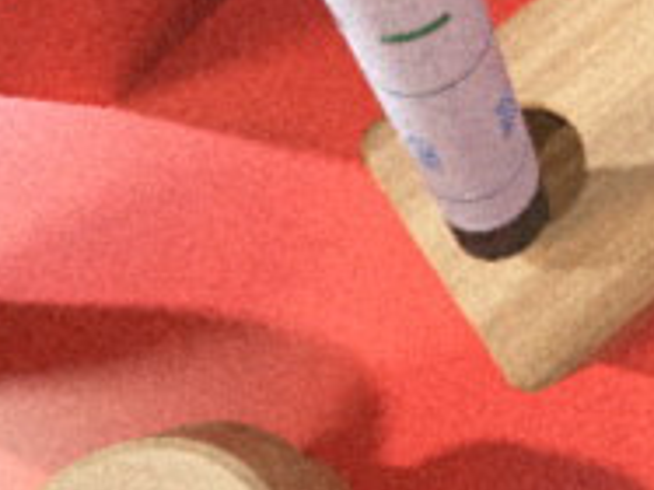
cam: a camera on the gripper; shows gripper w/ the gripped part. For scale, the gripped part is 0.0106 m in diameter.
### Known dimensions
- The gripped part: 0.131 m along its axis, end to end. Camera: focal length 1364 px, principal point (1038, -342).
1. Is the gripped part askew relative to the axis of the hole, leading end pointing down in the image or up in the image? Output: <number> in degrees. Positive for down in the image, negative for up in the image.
17

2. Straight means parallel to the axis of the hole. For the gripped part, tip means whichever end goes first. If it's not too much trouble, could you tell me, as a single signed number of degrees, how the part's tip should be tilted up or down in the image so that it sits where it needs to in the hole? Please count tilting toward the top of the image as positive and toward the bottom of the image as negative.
+17°

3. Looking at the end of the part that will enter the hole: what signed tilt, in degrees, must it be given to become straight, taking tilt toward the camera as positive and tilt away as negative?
6°

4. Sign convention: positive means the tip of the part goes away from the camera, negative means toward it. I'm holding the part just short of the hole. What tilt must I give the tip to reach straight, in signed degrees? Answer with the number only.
-6

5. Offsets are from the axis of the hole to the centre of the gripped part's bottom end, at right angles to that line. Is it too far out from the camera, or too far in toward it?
Too far out from the camera, 0.9 mm.

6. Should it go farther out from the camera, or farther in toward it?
Farther in toward the camera, 0.9 mm.
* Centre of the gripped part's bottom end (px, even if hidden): (502, 216)
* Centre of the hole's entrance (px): (524, 167)
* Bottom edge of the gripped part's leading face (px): (494, 255)
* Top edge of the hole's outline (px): (533, 106)
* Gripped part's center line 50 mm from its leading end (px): (430, 46)
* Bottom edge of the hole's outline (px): (515, 230)
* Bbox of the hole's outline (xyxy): [464, 106, 584, 230]
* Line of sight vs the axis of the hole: 15°
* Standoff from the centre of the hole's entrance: 3.0 mm
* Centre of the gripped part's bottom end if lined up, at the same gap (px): (517, 167)
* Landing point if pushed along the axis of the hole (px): (509, 216)
